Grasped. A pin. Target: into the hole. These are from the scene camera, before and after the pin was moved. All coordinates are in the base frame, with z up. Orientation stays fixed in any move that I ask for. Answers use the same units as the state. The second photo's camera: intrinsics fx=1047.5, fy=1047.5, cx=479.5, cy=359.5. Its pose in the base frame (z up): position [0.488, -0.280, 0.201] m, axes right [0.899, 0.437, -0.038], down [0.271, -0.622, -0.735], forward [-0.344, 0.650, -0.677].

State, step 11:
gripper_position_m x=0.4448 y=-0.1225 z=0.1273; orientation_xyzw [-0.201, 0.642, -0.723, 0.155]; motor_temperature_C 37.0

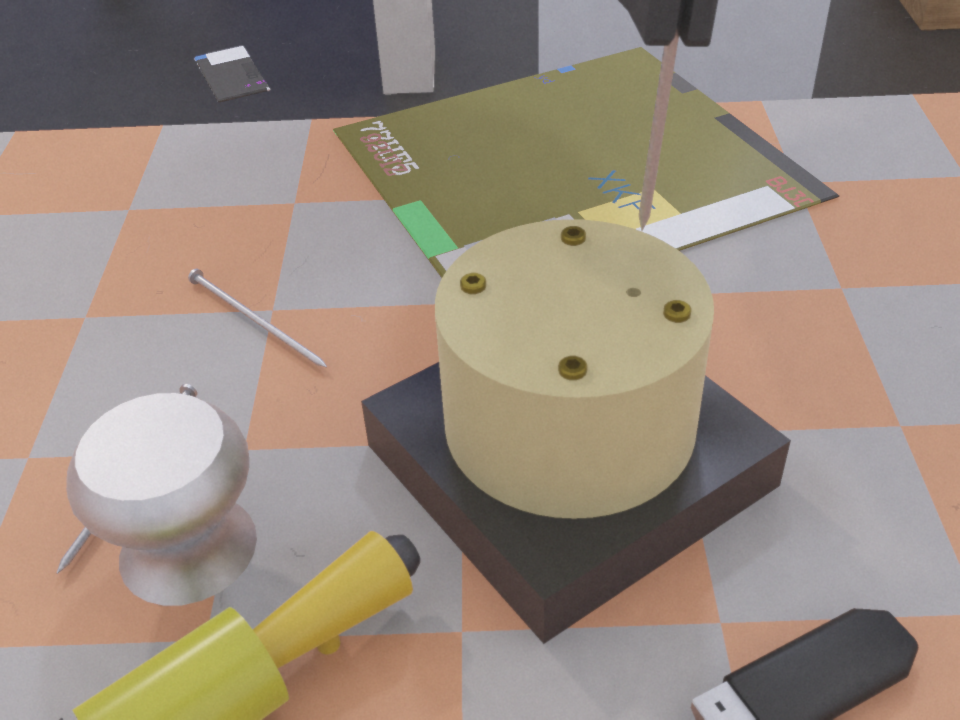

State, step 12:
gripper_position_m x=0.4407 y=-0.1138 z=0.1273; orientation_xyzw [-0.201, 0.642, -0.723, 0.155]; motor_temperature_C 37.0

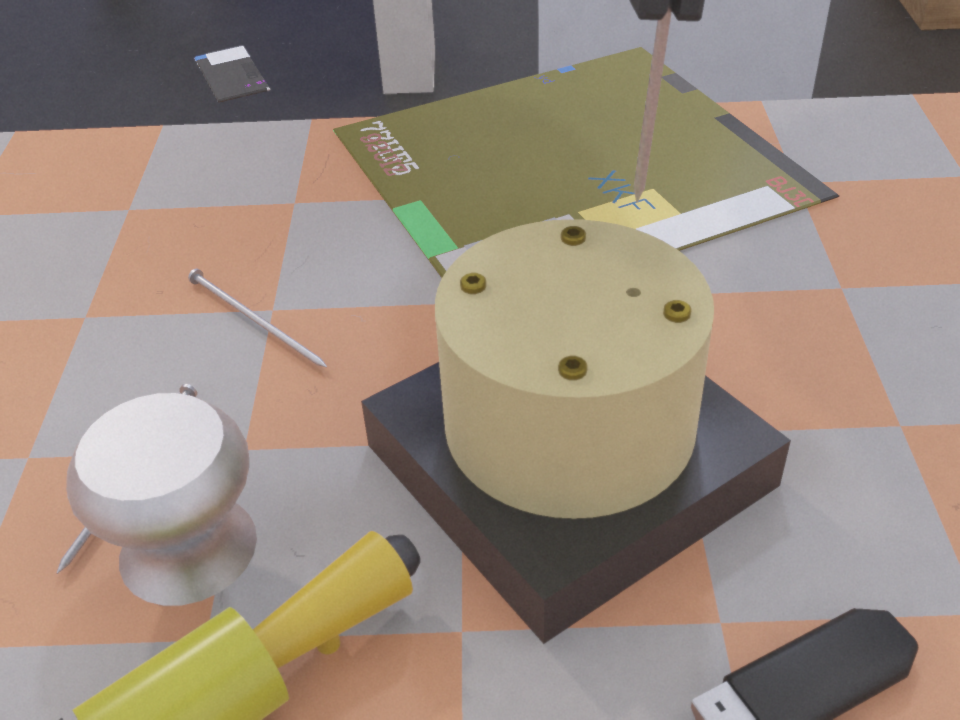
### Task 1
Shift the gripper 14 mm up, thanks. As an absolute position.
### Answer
x=0.4407 y=-0.1138 z=0.1413
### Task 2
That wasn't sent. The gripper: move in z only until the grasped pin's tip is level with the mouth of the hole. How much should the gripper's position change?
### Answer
x=0.0000 y=0.0000 z=-0.0265
